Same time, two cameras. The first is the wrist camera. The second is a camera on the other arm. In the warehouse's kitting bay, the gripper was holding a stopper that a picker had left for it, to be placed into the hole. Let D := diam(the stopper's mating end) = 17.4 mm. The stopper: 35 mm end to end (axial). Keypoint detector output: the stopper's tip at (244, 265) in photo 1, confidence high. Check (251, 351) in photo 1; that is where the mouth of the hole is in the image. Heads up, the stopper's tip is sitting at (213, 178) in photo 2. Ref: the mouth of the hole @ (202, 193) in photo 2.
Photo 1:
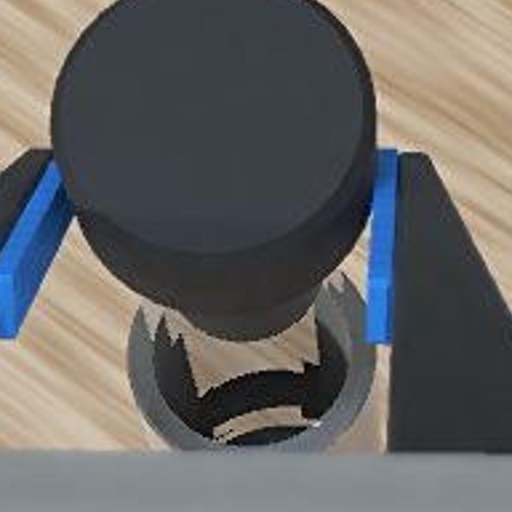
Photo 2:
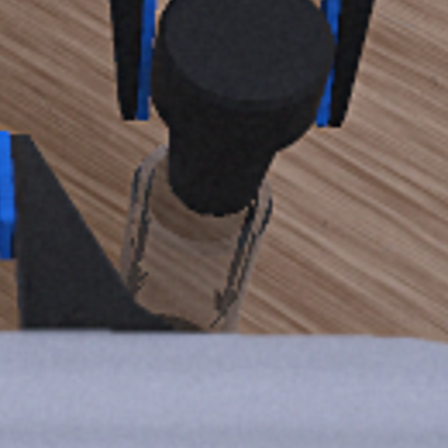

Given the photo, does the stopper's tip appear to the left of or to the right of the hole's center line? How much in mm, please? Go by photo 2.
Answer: right, 1.1 mm
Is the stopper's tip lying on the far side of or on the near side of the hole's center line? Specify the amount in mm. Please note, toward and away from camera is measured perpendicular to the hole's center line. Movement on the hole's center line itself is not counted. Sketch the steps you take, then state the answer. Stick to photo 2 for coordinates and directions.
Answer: Photo 2: tip at (213, 178), hole at (202, 193)
Photo 1: tip at (244, 265), hole at (251, 351)
Let g be the gap along the axis, d the offset away from photo 2's camera, and s the offset to the right in photo 2
s ≈ 1.1 mm
In photo 2 it looks 2.8 mm out along the axis: 0.53 g + 0.85 d = 2.8
In photo 1 it looks 7.6 mm out along the axis: 0.33 g - 0.85 d + 0.41 s = 7.6
Solving: g = 11.6 mm, d = -3.9 mm
Answer: near side, 3.9 mm
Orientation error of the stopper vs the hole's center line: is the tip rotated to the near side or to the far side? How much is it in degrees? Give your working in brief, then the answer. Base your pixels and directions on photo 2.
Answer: If it were straight, the stopper would be seen about 33° from end-on
It's seen about 35° from end-on
Its back end leans 35 - 33 = 2° to the far side, so its tip points to the near side
Answer: near side, 2°
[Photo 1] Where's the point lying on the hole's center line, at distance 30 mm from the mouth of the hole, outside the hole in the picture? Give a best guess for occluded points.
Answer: (228, 229)
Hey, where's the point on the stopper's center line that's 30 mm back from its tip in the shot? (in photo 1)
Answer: (217, 136)
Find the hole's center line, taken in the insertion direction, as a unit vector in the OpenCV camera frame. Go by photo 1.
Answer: [0.00, 0.38, 0.92]
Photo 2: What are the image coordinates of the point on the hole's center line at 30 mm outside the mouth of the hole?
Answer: (227, 87)
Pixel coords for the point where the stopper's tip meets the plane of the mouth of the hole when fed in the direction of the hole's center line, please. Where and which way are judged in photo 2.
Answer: (204, 215)
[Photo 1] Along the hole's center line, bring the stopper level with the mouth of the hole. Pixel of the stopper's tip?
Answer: (251, 309)
